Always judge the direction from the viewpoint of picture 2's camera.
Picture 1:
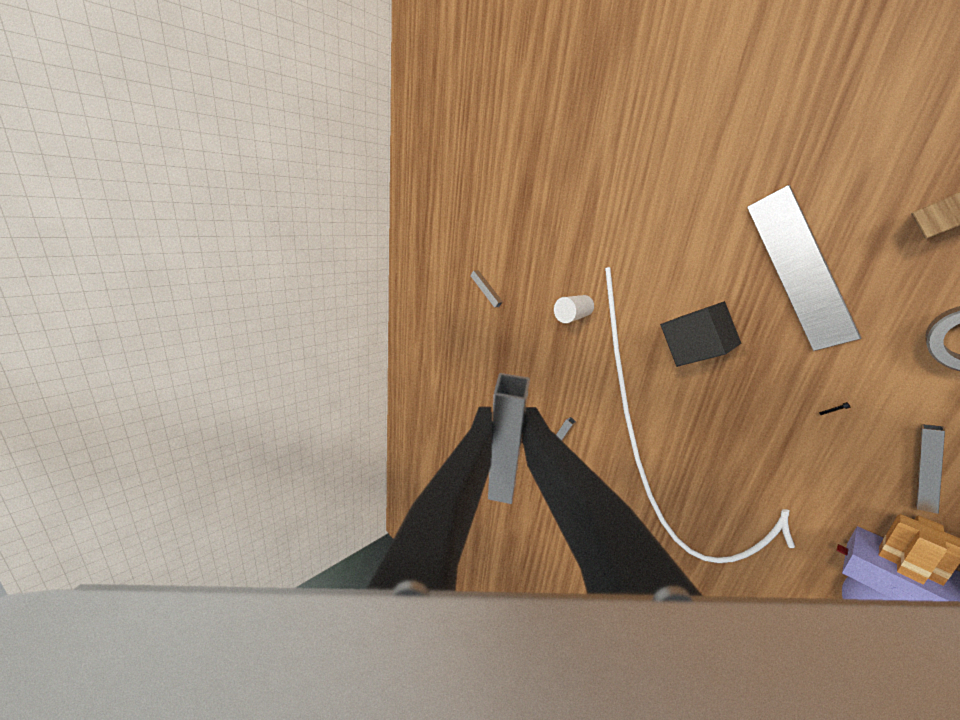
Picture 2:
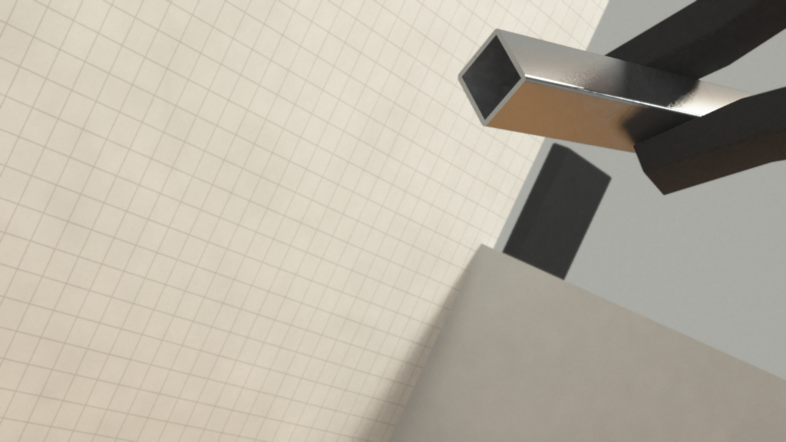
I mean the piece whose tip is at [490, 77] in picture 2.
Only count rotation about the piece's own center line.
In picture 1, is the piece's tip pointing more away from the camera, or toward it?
Away
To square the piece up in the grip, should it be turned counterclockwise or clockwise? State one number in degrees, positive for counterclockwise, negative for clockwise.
-11
